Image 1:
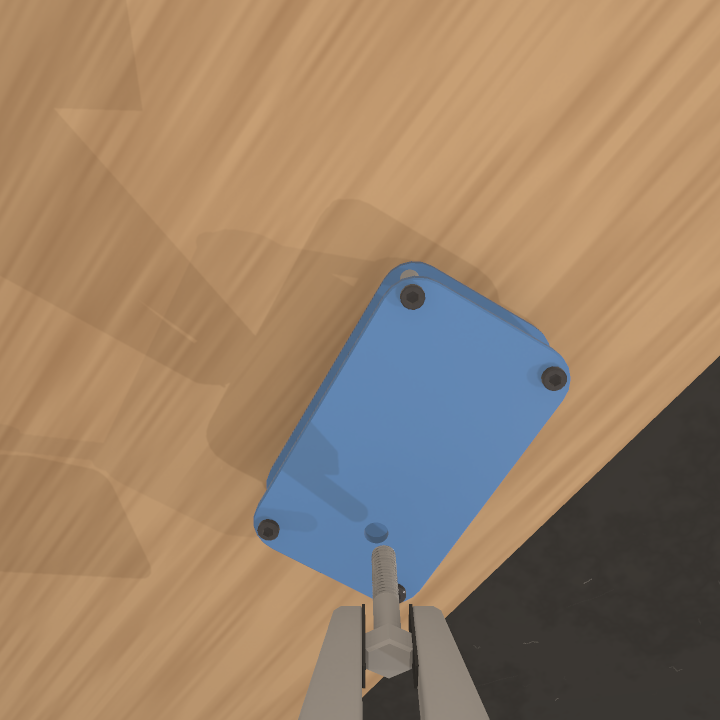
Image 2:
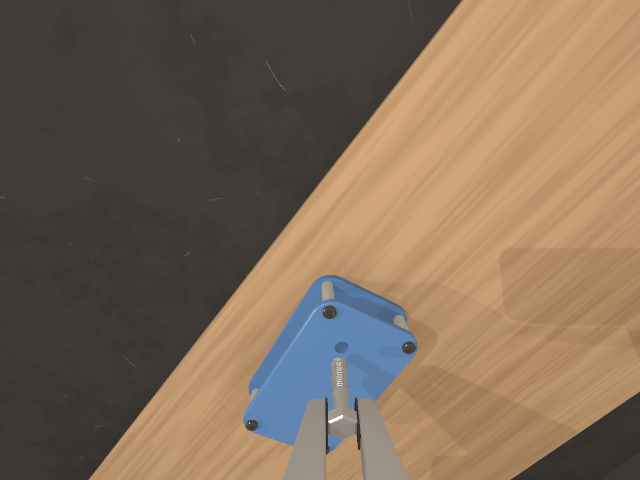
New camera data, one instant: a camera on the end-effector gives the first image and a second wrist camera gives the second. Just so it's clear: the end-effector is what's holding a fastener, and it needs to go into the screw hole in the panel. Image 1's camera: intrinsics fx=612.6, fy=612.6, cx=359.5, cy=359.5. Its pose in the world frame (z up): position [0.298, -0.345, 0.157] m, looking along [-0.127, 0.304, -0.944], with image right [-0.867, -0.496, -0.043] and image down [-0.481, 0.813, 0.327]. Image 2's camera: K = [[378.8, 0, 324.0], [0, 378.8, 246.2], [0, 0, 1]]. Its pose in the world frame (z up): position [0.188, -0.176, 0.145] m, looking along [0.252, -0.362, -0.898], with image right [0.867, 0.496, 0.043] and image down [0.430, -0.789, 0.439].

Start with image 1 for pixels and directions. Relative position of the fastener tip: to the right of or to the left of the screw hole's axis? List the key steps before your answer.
Tip at [383, 554], screw hole at [376, 533]
Gap along the axis ≈ 8.9 mm
Pushed straight in, it lands at [383, 532]
Its miss has a component of 7.5 px right
Scale that way ≈ 3.86 px/mm
Offset = 7.5 / 3.86 = 1.9 mm
=> Right
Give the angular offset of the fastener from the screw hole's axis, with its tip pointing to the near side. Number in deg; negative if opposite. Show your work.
Tip at [383, 554]
30 mm back along its center line: [388, 655]
If it were straight, that would be at [382, 648]
The difference has a component of 7.1 px to the far side
At about 3.94 px/mm, that's 7.1 / 3.94 = 1.8 mm
Its back end leans asin(1.8 / 30) = 3° that way, so its tip points to the near side
=> 3
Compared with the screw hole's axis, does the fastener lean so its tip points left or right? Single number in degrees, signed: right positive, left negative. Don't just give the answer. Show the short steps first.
Tip at [383, 554]
30 mm back along its center line: [388, 655]
If it were straight, that would be at [382, 648]
The difference has a component of 6.5 px right
At about 5.01 px/mm, that's 6.5 / 5.01 = 1.3 mm
Its back end leans asin(1.3 / 30) = 2° that way, so its tip points left
=> -2
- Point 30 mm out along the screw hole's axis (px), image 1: [373, 616]
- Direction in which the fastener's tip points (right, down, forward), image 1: [0.00, -0.38, 0.92]
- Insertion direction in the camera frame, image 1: [0.04, -0.33, 0.94]
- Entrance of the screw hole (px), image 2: [342, 347]
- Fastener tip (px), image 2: [339, 363]
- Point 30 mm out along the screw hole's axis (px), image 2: [349, 406]
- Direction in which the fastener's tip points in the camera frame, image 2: [0.00, -0.38, 0.92]
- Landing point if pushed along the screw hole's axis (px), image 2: [337, 348]
